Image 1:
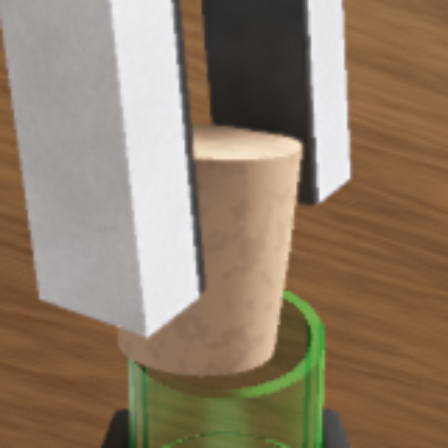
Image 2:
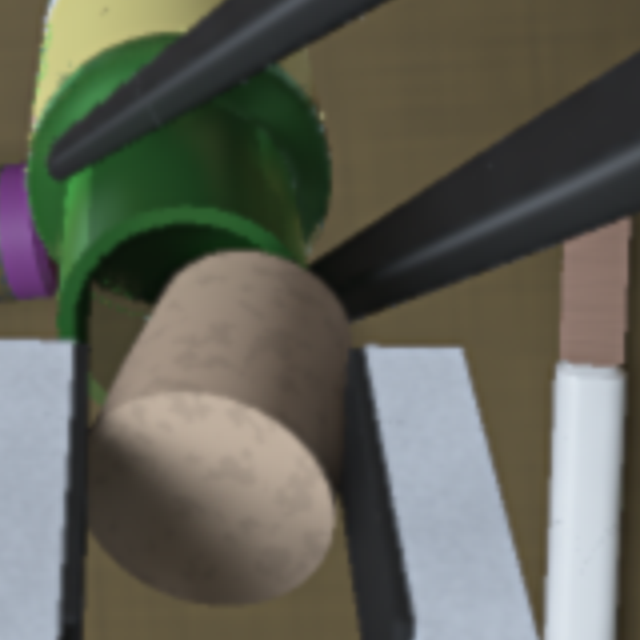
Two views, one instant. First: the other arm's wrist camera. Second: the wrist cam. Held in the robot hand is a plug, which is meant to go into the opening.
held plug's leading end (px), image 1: [196, 341]
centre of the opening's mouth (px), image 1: [226, 332]
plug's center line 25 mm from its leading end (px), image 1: [208, 140]
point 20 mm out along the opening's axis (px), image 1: [226, 192]
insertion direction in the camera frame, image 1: [0.00, 0.96, 0.29]
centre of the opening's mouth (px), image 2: [185, 323]
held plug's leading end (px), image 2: [253, 336]
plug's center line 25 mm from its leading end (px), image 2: [202, 501]
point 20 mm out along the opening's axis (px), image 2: [191, 436]
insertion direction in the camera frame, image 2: [0.01, -0.34, 0.94]
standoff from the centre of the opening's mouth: 2 mm
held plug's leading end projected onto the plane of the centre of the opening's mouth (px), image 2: [252, 323]
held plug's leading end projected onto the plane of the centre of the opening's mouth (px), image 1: [196, 358]
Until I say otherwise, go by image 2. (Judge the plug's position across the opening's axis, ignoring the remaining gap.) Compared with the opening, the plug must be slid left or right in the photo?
Left
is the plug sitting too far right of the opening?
yes
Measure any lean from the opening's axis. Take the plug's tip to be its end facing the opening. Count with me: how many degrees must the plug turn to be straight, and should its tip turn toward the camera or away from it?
4 degrees, away from the camera.
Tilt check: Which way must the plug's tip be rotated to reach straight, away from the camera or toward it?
The tip must be rotated 4° away from the camera.
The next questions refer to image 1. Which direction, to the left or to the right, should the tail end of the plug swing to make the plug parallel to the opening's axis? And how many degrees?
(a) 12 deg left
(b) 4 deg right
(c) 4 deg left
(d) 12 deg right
c
